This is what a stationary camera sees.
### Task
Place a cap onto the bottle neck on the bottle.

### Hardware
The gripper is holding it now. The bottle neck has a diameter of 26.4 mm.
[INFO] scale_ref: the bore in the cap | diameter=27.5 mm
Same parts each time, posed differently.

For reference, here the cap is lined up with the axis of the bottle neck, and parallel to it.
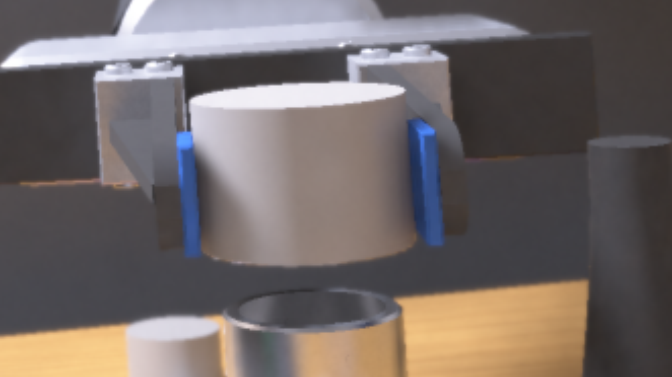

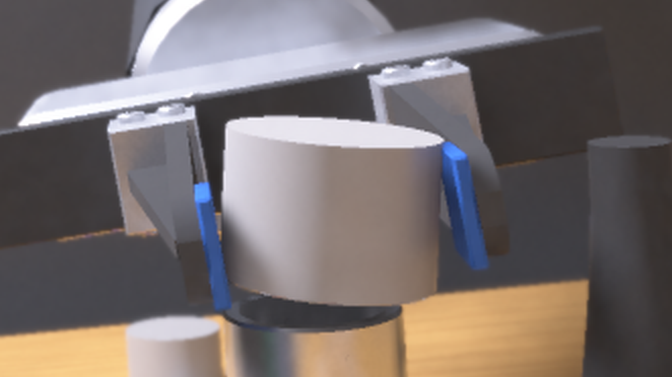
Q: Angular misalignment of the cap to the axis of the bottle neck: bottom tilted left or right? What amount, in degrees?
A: Left, 7 degrees
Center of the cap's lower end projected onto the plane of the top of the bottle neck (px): [328, 306]

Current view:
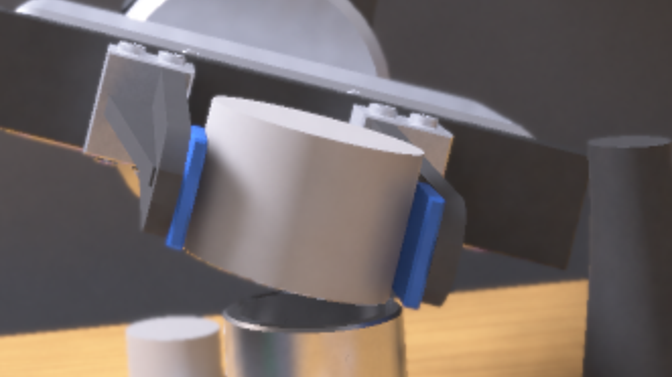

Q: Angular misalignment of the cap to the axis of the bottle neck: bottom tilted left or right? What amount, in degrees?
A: Left, 17 degrees
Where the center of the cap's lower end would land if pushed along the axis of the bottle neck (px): [285, 309]

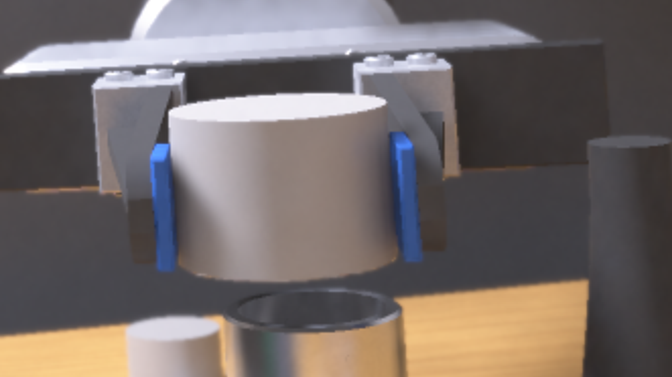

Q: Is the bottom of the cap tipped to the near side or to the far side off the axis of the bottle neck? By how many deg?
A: 0 degrees

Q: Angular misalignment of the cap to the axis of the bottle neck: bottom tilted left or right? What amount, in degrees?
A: 0 degrees
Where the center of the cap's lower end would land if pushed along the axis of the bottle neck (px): [291, 315]

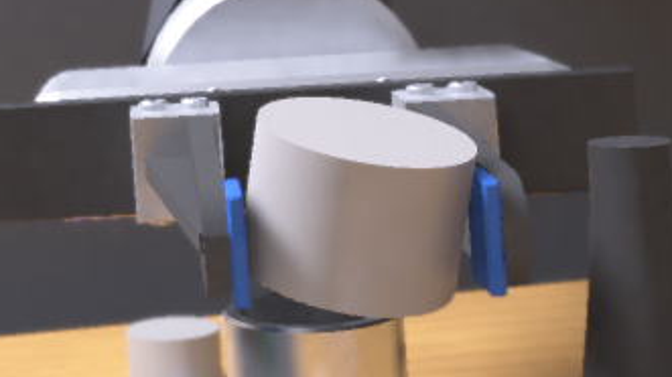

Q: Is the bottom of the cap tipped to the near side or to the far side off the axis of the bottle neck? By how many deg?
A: Far side, 9 degrees

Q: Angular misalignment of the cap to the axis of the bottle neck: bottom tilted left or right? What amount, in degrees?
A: Left, 12 degrees
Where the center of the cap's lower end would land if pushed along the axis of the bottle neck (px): [347, 305]

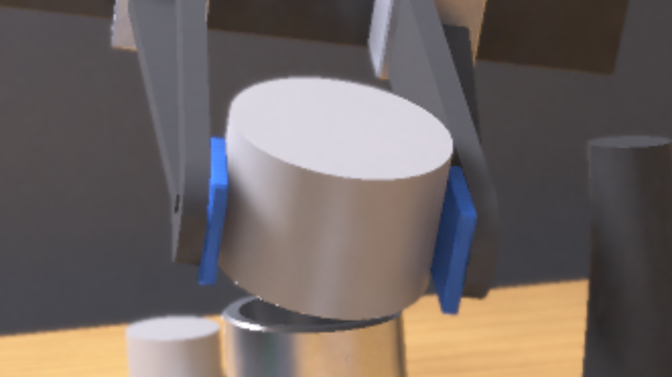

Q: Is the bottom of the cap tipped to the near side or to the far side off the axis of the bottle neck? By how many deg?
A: Far side, 19 degrees

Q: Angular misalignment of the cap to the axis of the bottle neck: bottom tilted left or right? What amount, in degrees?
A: Left, 12 degrees
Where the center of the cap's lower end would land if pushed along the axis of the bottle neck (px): [322, 309]

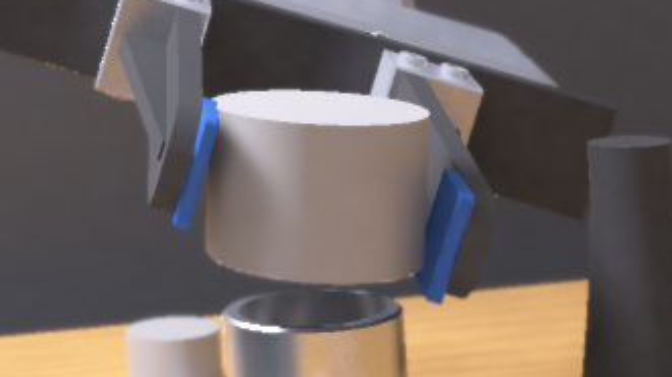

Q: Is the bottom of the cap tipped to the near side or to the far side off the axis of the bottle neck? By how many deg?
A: Far side, 2 degrees

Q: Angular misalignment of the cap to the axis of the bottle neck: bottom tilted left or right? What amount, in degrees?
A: Left, 6 degrees
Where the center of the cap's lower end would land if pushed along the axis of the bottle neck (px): [317, 311]

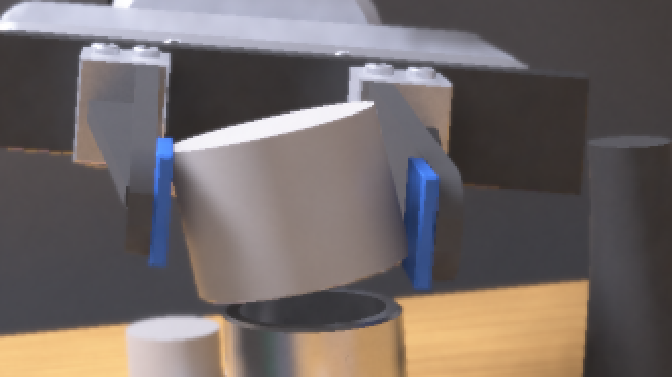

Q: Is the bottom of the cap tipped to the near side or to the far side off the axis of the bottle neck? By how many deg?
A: Near side, 2 degrees

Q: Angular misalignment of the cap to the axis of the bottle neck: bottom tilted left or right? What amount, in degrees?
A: Right, 10 degrees
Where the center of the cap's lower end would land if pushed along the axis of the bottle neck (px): [307, 311]
